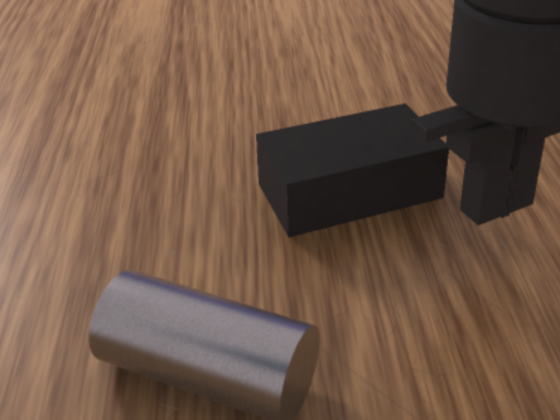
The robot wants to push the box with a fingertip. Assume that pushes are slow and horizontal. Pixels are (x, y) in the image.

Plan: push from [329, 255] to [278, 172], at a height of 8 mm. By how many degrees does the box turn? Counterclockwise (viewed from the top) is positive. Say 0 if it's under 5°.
-49
